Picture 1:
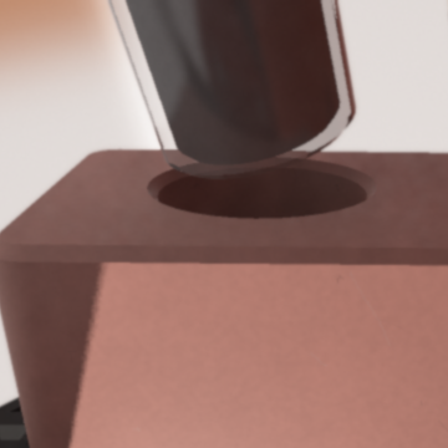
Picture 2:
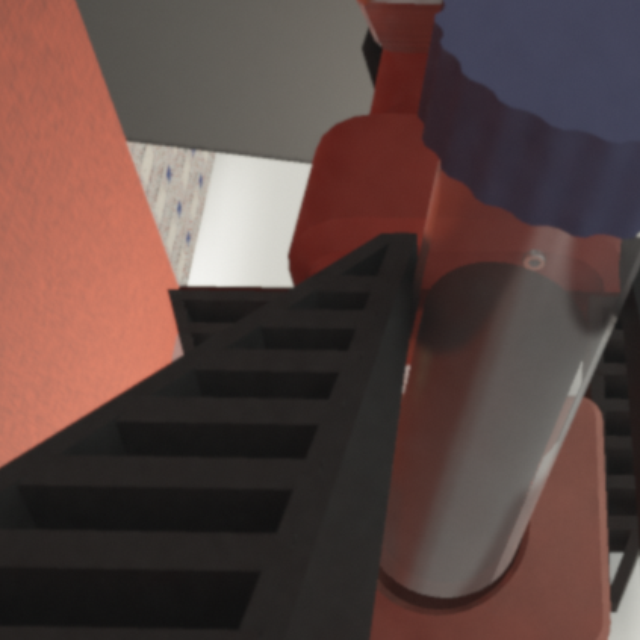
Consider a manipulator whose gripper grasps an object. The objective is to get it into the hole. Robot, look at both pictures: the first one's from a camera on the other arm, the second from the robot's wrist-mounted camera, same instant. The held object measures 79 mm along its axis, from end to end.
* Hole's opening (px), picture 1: [262, 183]
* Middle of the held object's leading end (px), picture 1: [260, 135]
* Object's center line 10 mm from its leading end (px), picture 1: [236, 44]
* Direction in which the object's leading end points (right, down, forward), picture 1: [0.21, 0.74, 0.64]
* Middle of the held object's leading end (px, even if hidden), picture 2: [441, 524]
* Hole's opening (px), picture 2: [443, 523]
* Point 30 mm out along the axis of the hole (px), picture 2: [427, 437]
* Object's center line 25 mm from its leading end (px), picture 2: [474, 421]
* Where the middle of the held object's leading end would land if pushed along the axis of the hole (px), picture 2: [444, 536]
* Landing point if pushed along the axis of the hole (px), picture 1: [261, 179]

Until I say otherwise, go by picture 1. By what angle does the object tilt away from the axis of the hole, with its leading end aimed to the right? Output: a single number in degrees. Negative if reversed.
13

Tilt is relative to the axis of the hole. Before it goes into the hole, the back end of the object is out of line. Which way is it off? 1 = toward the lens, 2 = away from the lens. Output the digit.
1

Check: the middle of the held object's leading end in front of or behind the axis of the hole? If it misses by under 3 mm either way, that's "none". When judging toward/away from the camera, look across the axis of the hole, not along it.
none

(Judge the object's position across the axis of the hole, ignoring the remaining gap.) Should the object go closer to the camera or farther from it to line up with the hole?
Closer
